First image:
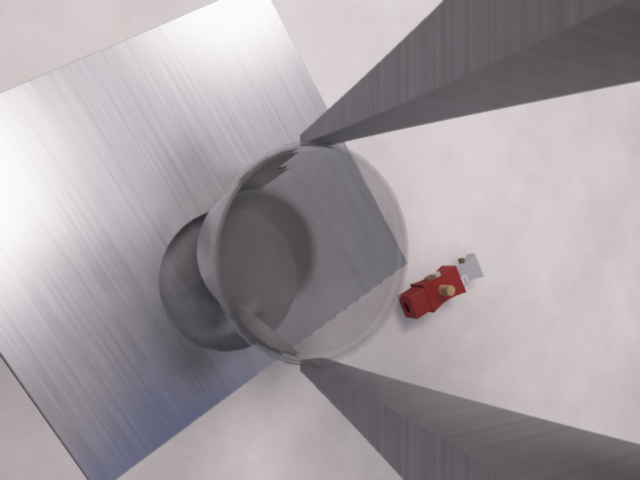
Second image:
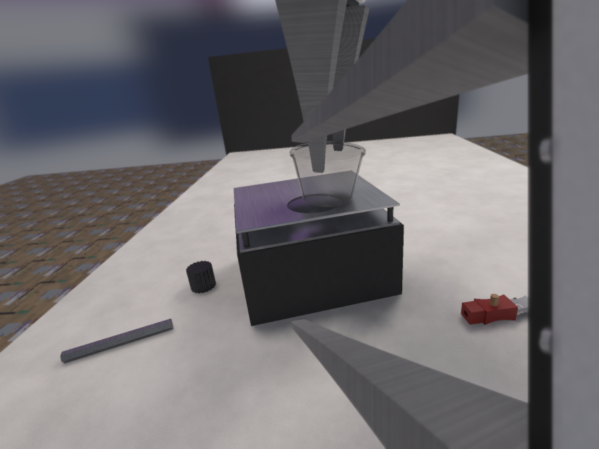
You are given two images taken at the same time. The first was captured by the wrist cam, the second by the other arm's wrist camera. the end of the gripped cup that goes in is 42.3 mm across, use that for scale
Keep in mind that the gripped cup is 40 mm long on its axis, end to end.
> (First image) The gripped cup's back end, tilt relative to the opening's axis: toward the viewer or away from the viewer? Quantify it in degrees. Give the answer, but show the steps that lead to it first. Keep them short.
Leading end at (259, 250)
30 mm back along its center line: (301, 252)
If it were straight, that would be at (294, 248)
The difference has a component of 7.4 px away from the viewer
At about 3.24 px/mm, that's 7.4 / 3.24 = 2.3 mm
Its back end leans asin(2.3 / 30) = 4° that way, so its leading end points toward the viewer
Answer: 4° away
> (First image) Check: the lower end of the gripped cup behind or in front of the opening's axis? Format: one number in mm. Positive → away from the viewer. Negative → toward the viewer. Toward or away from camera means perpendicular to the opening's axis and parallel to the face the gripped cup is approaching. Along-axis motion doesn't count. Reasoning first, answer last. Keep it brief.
The first image: leading end at (259, 250), opening at (231, 279)
The second image: leading end at (327, 197), opening at (314, 202)
Let g be the gap along the axis, d the offset away from the first image's camera, and s the offset downward in the first image
s ≈ -9.9 mm
In the first image it looks 7.9 mm out along the axis: 0.29 g + 0.95 d + 0.09 s = 7.9
In the second image it looks 3.8 mm out along the axis: 0.94 g - 0.13 d - 0.32 s = 3.8
Solving: g = 1.9 mm, d = 8.7 mm
Answer: 8.7
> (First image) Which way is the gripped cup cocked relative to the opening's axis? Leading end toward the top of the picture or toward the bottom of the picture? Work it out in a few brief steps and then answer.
Leading end at (259, 250)
30 mm back along its center line: (301, 252)
If it were straight, that would be at (294, 248)
The difference has a component of 3.2 px toward the bottom of the picture
At about 3.53 px/mm, that's 3.2 / 3.53 = 0.9 mm
Its back end leans asin(0.9 / 30) = 2° that way, so its leading end points toward the top of the picture
Answer: Up
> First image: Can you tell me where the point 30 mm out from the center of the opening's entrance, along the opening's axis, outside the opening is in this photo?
(262, 283)
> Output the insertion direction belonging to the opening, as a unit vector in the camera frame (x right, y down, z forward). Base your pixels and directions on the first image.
[-0.43, 0.03, 0.90]
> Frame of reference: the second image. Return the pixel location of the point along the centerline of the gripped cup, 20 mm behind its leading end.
(327, 174)
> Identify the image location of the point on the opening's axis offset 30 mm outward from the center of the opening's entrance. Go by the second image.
(311, 167)
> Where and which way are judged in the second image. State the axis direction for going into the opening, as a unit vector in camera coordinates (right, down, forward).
[0.09, 0.91, 0.40]
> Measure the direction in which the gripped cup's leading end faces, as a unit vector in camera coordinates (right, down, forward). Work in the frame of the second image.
[0.04, 0.89, 0.45]
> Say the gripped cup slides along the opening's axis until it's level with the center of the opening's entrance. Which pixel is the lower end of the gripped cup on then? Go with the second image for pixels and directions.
(327, 199)
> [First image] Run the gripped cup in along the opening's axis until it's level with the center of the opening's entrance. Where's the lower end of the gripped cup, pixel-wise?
(257, 250)
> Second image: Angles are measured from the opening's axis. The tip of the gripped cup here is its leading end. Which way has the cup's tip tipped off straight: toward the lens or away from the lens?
Away from the lens, by 3°.
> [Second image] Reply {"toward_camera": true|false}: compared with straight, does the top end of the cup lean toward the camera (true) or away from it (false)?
{"toward_camera": true}
